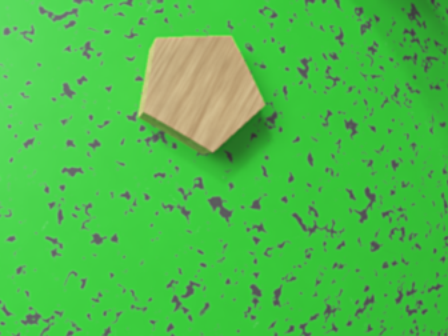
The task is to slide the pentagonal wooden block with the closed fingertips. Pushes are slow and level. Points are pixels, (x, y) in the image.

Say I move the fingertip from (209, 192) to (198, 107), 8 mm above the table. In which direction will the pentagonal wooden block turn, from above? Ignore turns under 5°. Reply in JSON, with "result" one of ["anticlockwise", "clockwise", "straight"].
{"result": "straight"}
